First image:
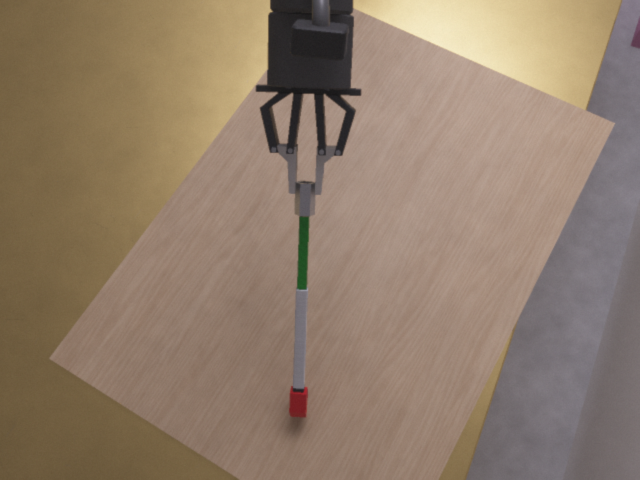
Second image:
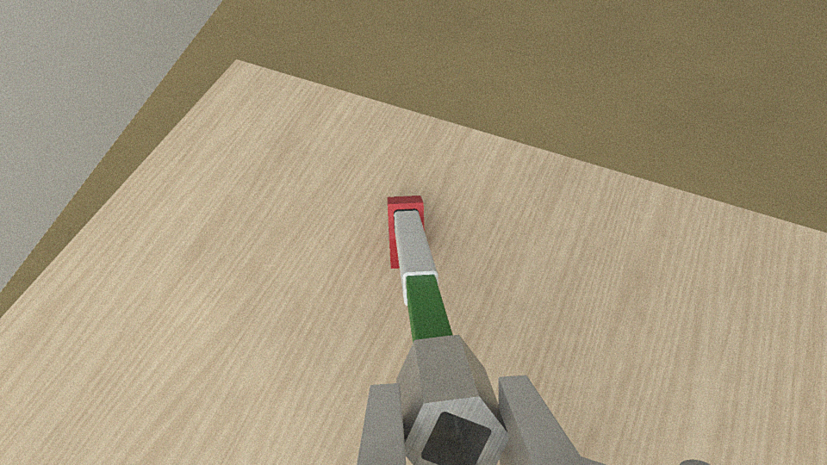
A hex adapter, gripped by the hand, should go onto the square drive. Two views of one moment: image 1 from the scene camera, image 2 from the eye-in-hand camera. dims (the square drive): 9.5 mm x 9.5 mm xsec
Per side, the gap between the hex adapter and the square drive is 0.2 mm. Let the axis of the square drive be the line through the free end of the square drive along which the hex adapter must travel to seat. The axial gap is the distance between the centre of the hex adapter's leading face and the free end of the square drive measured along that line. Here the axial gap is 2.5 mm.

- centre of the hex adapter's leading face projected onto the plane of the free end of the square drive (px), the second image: [439, 368]
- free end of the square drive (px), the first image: [304, 215]

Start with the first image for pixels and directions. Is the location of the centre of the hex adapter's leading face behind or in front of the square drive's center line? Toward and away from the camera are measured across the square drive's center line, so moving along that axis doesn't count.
in front

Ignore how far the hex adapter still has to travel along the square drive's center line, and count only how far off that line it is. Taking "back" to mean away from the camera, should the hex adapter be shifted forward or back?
back
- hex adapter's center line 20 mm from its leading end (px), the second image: [449, 415]
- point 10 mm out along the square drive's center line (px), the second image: [446, 405]

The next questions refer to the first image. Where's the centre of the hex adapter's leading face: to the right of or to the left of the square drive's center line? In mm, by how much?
right, 0.1 mm
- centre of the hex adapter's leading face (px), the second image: [440, 372]

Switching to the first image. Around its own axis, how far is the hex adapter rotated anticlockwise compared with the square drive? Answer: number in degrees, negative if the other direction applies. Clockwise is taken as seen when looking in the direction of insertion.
-26
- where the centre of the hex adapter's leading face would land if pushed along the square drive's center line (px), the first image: [304, 216]
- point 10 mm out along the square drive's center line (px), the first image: [304, 205]
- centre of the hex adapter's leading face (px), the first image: [304, 214]
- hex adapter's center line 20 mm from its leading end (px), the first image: [305, 193]
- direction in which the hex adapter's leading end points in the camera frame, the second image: [-0.06, -0.22, 0.97]
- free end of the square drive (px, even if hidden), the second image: [441, 384]

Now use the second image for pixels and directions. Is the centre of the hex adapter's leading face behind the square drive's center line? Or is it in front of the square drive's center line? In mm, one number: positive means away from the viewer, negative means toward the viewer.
-4.0

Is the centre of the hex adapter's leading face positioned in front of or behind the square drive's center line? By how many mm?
in front, 4.0 mm
